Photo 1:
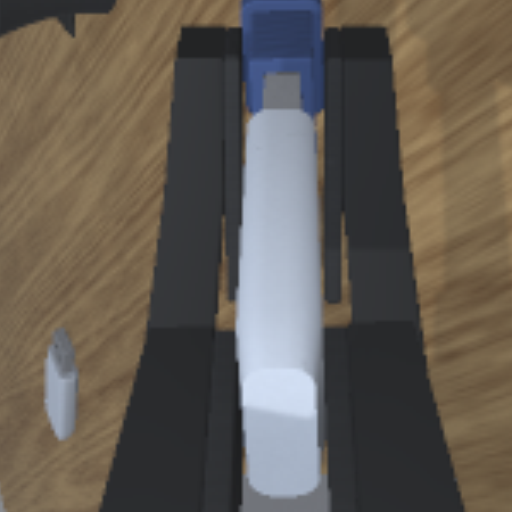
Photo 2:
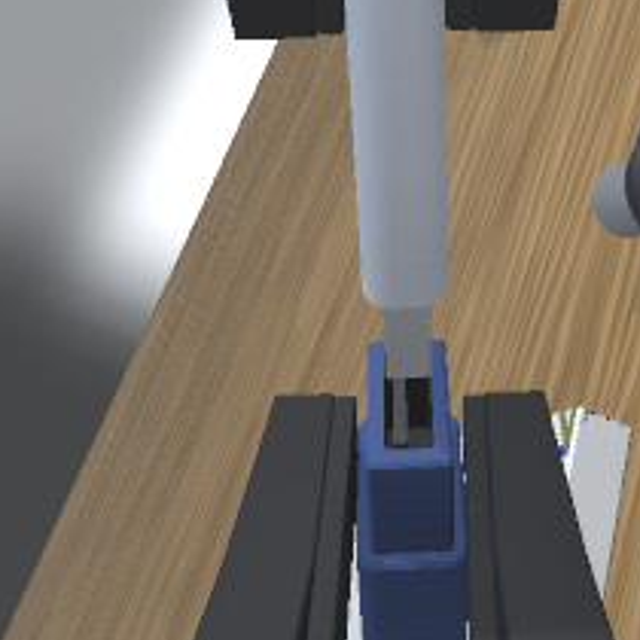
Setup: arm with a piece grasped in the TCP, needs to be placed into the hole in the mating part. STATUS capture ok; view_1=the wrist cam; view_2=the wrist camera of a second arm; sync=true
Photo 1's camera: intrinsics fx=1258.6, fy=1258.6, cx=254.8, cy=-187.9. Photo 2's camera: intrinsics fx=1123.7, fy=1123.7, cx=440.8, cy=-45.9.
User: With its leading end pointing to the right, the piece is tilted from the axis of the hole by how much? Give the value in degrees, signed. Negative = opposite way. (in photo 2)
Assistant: 0

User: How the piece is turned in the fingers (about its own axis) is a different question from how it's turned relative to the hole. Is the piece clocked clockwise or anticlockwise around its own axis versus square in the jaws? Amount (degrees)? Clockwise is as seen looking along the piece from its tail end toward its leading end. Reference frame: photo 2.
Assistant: 0°

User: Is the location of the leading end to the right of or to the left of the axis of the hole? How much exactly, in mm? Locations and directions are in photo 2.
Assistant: right, 0.2 mm

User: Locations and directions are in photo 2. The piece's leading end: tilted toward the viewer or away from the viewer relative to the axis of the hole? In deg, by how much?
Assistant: 0°

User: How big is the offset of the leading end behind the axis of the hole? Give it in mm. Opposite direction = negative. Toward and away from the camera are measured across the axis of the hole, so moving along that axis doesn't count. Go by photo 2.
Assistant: 3.5

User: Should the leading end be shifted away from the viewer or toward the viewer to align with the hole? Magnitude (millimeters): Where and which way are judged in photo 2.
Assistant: toward, 3.5 mm
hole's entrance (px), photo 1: (283, 112)
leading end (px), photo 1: (284, 113)
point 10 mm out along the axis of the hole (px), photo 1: (283, 158)
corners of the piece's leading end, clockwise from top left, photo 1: (264, 73), (300, 72), (303, 153), (268, 153)
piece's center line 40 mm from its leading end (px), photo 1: (282, 351)
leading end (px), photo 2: (408, 332)
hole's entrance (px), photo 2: (408, 397)
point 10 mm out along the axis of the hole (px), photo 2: (405, 325)
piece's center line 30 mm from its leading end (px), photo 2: (398, 89)
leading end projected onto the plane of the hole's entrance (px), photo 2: (409, 370)
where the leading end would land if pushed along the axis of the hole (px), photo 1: (284, 90)

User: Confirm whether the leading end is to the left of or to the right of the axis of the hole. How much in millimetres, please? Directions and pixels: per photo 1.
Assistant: 0.0 mm
